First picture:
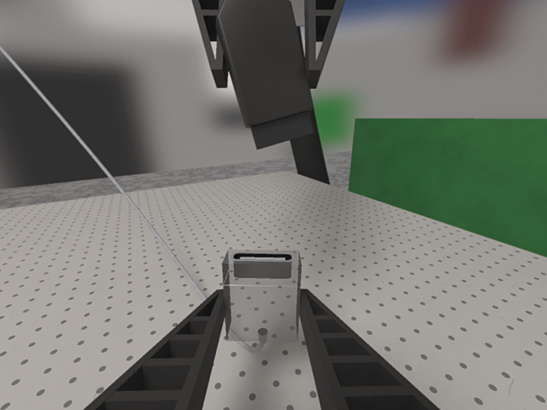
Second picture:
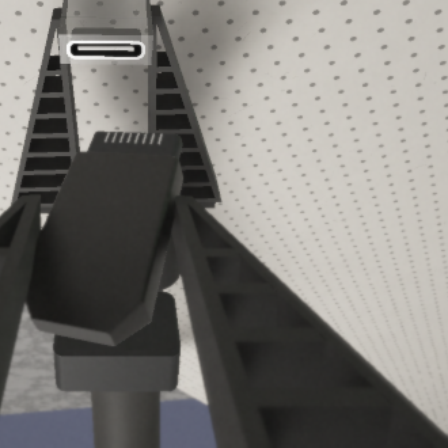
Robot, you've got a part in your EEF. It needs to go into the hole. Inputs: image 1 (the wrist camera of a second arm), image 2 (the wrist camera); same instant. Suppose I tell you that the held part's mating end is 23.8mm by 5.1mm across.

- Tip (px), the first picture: (285, 141)
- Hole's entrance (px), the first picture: (262, 256)
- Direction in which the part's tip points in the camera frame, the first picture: [0.27, 0.92, 0.28]
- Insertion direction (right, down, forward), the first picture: [-0.01, 0.95, 0.31]
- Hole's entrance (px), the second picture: (106, 50)
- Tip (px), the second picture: (137, 138)
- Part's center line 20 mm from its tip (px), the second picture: (116, 201)
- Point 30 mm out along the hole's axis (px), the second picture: (104, 114)
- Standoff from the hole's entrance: 46.6 mm
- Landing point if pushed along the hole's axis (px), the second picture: (132, 30)
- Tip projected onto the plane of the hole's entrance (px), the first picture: (282, 248)
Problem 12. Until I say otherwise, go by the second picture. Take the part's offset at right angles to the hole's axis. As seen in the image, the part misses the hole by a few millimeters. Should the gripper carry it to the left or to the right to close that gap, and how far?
To the left, 9.0 mm
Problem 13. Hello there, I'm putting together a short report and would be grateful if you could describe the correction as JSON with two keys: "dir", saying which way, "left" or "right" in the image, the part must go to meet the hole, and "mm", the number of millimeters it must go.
{"dir": "left", "mm": 9.0}
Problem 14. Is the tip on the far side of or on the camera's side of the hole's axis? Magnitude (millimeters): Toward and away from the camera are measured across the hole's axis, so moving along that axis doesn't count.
8.2 mm to the camera's side
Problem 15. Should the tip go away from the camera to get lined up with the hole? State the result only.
Yes
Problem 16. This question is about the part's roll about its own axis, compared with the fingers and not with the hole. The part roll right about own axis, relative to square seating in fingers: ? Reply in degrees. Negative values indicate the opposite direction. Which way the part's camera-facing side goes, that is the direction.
-15
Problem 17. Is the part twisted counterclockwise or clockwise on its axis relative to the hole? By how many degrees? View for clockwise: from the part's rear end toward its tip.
15° counterclockwise
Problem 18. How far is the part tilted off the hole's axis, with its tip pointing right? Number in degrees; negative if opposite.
16
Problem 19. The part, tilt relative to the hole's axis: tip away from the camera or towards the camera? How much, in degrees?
1° away
